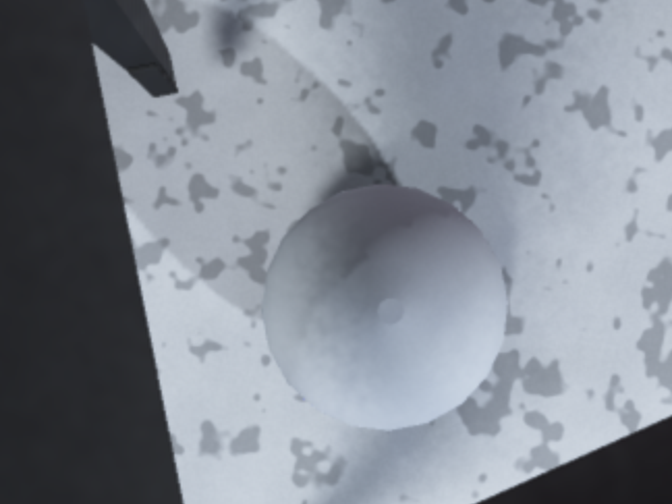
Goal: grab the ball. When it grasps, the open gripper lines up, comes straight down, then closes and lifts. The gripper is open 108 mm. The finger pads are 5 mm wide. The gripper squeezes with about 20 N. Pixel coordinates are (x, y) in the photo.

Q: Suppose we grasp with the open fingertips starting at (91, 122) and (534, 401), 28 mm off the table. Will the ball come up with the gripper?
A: Yes.
